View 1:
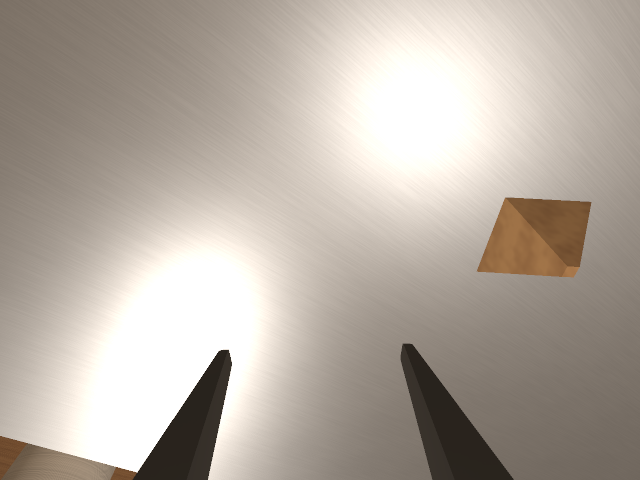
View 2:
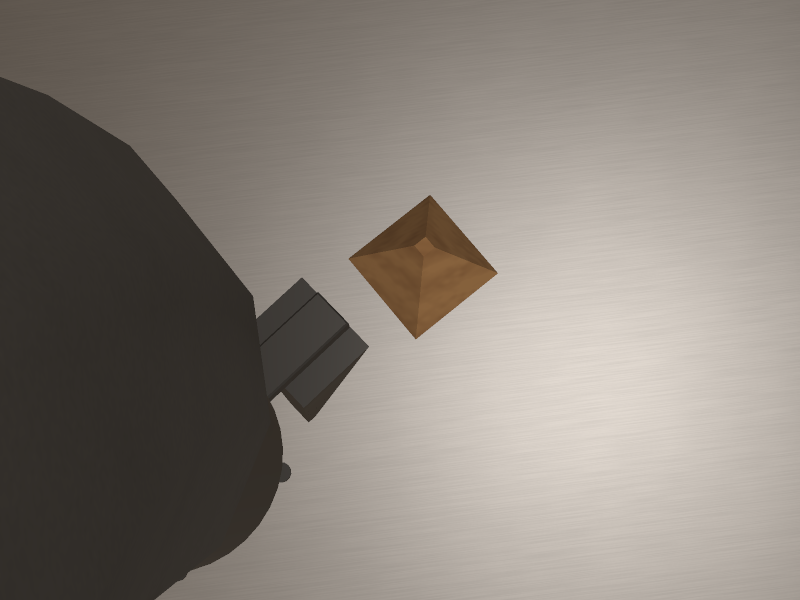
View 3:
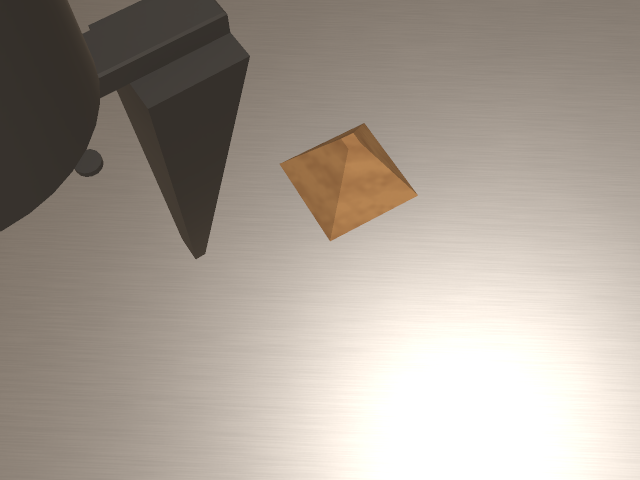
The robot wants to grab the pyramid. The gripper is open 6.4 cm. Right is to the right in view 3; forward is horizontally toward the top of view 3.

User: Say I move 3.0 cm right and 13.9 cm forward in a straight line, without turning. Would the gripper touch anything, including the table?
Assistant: No.
